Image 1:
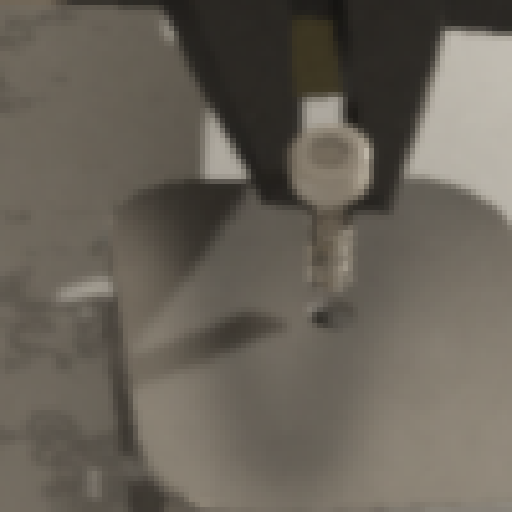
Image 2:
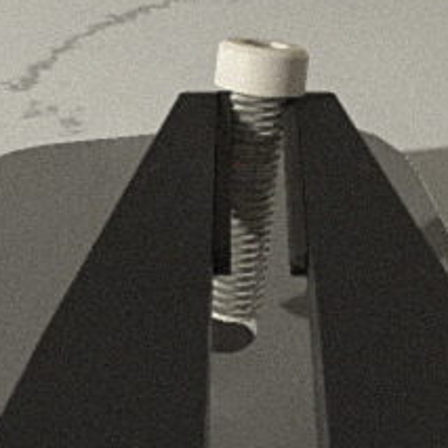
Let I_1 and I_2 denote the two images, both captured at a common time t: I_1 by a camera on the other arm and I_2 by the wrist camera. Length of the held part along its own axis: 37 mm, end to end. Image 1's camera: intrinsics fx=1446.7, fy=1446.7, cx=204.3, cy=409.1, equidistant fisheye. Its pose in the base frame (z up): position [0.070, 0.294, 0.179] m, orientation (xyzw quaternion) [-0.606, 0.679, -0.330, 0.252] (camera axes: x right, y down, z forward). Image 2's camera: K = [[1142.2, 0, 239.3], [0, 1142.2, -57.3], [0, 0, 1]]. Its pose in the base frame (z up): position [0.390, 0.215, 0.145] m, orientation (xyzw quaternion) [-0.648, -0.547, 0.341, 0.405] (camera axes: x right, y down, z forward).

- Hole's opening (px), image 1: (333, 313)
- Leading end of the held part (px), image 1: (329, 274)
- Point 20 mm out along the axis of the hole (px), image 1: (345, 220)
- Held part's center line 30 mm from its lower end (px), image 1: (329, 178)
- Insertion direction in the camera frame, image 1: [-0.06, 0.75, 0.66]
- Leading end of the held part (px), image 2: (232, 312)
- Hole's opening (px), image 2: (224, 329)
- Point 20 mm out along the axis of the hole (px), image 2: (224, 217)
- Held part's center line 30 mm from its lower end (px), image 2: (258, 96)
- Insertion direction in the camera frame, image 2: [0.00, 0.90, 0.44]
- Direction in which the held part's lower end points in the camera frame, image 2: [-0.12, 0.99, 0.04]
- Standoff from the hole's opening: 6.3 mm
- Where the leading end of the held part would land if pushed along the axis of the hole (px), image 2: (232, 346)
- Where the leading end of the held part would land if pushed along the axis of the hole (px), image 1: (326, 302)

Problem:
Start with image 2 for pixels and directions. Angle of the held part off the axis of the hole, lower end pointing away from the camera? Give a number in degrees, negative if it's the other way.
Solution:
-23

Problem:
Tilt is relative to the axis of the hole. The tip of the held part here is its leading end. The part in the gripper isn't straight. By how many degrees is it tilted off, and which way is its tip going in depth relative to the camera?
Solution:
23°, tip toward the camera

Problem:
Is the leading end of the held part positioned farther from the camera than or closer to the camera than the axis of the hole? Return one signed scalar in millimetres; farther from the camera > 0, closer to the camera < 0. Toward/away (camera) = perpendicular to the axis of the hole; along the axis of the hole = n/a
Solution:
-3.1

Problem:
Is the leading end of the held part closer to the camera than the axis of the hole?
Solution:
Yes

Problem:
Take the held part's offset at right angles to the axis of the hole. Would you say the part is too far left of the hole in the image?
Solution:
No

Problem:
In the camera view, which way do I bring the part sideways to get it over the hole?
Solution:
To the left

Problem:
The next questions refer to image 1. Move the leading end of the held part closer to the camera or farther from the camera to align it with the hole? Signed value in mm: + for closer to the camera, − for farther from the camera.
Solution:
3.0

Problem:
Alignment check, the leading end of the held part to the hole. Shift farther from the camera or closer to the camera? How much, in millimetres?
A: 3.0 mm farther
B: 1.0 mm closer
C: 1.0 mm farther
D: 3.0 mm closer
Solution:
D

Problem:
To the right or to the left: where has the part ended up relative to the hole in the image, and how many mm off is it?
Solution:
To the left, 1.5 mm

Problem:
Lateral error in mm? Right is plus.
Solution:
-1.5 mm

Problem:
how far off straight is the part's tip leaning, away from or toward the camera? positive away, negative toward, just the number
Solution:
+24°

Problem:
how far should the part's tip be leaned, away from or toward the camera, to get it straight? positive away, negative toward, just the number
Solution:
-24°
